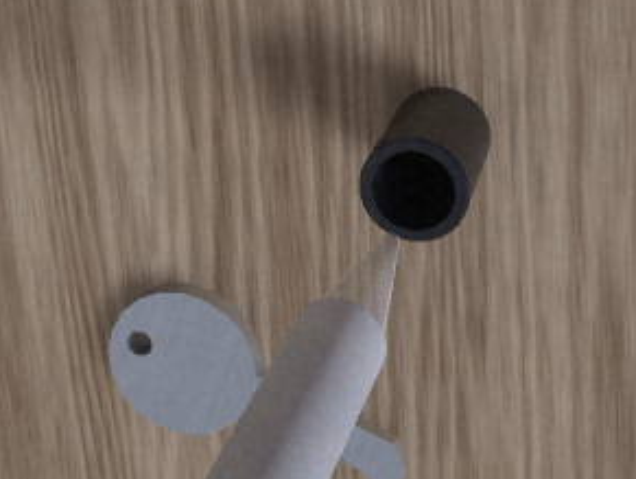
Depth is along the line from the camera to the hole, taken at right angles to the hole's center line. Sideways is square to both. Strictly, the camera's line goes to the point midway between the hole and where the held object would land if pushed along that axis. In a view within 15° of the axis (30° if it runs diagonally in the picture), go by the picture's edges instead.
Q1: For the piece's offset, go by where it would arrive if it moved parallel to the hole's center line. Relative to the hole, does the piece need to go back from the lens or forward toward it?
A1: Forward toward the lens, 2.7 mm.
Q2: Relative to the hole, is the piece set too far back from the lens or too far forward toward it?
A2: Too far back from the lens, 2.7 mm.
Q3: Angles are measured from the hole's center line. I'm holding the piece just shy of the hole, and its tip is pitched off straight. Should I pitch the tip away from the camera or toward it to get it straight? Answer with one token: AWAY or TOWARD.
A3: AWAY
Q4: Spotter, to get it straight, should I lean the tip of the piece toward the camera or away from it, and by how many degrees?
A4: Away from the camera, 10°
